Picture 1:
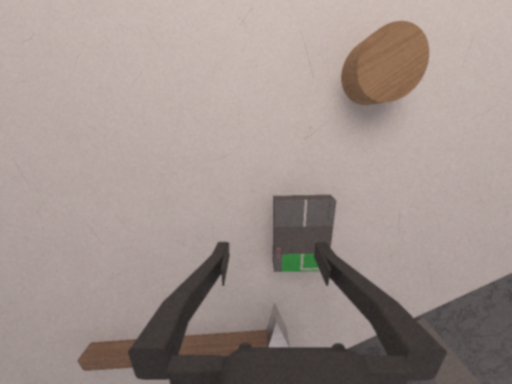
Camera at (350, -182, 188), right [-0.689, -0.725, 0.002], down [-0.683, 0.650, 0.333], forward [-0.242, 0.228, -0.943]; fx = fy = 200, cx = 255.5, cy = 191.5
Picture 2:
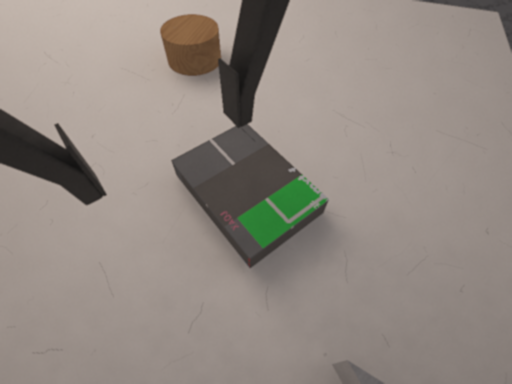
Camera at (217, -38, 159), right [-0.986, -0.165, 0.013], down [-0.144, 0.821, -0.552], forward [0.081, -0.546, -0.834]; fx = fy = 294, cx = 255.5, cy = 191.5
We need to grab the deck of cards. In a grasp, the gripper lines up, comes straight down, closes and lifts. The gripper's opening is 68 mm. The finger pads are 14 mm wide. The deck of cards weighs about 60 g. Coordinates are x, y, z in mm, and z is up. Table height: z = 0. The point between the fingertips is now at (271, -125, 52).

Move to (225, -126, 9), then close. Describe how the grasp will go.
It's held firmly, and lifts cleanly.

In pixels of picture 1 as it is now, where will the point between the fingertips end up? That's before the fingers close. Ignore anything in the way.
(298, 250)

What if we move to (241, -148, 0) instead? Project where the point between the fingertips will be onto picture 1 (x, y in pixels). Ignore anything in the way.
(303, 224)

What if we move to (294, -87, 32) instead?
(222, 244)
